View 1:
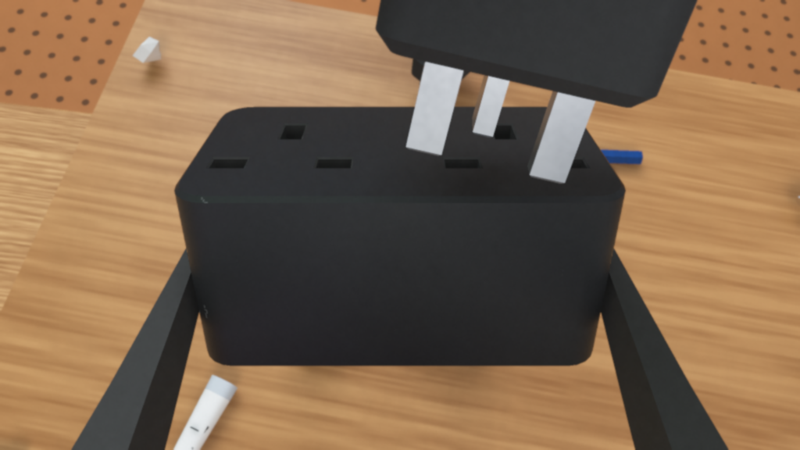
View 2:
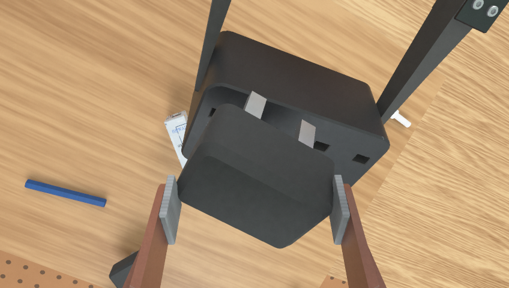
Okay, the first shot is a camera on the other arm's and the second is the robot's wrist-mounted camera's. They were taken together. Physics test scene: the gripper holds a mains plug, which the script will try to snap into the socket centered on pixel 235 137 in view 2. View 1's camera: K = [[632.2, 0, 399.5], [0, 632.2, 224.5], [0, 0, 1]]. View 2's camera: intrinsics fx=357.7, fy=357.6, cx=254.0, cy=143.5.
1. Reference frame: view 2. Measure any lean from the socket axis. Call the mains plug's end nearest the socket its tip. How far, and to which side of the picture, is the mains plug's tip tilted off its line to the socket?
11.3° to the right
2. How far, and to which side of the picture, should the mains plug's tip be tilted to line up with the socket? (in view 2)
11.3° to the left
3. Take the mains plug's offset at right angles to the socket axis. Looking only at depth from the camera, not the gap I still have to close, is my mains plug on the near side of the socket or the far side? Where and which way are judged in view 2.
It's on the near side.
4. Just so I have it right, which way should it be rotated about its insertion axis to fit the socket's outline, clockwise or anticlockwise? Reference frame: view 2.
Anticlockwise
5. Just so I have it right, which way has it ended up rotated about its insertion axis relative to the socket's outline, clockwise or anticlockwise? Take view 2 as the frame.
Clockwise
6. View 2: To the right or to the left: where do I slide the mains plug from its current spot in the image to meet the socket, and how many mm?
To the left, 14 mm
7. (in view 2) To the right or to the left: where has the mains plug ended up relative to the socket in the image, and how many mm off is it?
To the right, 14 mm
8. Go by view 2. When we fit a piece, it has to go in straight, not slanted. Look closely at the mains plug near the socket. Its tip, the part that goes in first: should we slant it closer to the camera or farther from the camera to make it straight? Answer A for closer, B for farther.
A
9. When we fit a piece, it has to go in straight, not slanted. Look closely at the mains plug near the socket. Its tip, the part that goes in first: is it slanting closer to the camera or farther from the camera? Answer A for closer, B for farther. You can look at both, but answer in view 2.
B
